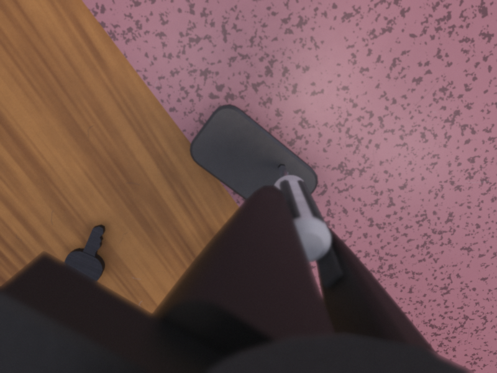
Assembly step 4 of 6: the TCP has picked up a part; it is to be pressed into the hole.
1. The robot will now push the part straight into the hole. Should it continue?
Yes. It's lined up and straight, so slide it straight in.
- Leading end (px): [282, 168]
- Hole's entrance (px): [281, 167]
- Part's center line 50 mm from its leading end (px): [293, 203]
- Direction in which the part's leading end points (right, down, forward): [-0.01, -0.34, 0.94]
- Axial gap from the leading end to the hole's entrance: 2 mm
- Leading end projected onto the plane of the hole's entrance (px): [281, 167]
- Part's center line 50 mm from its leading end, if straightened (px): [292, 203]
